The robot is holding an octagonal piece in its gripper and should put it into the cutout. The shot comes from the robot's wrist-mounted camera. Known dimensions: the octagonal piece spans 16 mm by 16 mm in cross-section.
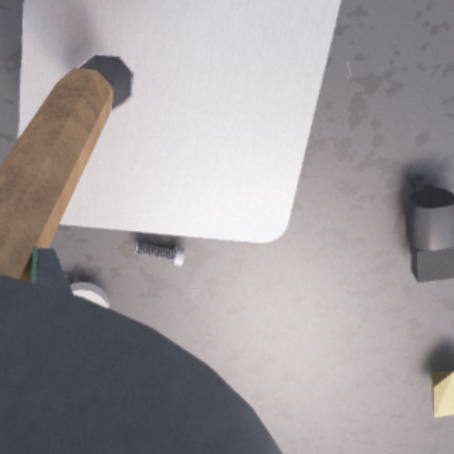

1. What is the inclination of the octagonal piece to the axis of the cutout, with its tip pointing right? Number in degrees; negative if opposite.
10

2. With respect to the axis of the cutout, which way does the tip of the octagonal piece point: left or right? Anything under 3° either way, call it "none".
Right

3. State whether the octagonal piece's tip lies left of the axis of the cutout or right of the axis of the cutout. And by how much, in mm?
5 mm left

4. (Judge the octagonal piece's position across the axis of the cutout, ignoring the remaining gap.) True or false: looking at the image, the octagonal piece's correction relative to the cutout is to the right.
True
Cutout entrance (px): (104, 83)
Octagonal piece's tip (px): (84, 96)
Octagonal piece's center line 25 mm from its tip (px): (63, 132)
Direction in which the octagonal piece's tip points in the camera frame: [0.23, -0.45, 0.87]
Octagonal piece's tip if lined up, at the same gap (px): (103, 99)
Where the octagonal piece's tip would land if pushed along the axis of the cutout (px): (86, 79)
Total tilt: 10°
